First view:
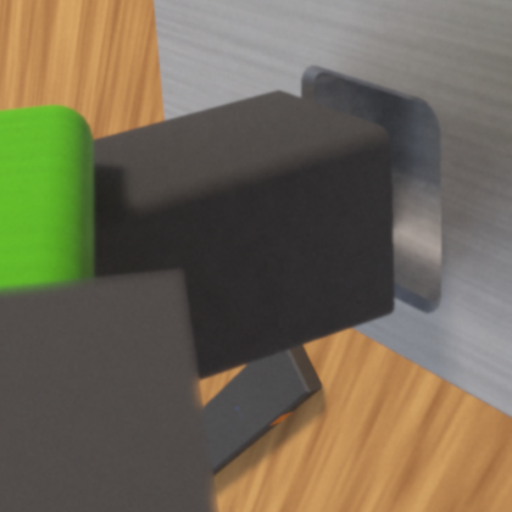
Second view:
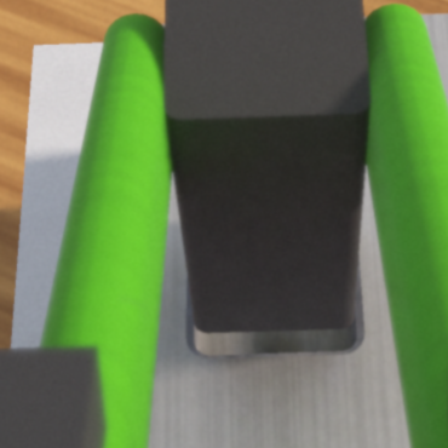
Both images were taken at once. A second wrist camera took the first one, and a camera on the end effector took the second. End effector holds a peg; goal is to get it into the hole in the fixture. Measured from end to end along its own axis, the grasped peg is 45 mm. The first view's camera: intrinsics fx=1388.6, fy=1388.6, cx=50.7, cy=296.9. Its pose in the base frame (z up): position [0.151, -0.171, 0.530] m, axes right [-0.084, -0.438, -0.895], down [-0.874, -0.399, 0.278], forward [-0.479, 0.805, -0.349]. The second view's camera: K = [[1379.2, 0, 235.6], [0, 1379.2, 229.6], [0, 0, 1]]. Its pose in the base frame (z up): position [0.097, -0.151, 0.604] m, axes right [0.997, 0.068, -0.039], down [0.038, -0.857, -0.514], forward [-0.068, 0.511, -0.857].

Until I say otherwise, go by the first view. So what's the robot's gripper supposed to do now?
It's lined up and straight, so push it straight in.
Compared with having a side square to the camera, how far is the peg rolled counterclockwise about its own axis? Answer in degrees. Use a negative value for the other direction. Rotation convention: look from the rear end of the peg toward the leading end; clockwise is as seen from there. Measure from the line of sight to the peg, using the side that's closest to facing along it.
-25
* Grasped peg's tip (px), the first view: (331, 199)
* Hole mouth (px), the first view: (368, 186)
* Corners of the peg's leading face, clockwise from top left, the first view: (271, 87), (391, 129), (395, 319), (281, 259)
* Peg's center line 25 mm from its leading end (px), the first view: (114, 266)
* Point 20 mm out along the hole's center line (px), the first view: (201, 237)
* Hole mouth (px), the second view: (273, 277)
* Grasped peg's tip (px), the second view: (271, 261)
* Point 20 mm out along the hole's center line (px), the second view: (270, 194)
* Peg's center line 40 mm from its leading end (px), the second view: (265, 64)
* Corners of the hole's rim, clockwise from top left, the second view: (193, 212), (348, 207), (358, 347), (193, 352)
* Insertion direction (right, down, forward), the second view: [0.04, 0.51, 0.86]
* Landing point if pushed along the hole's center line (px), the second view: (272, 279)
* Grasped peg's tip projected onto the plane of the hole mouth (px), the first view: (369, 188)
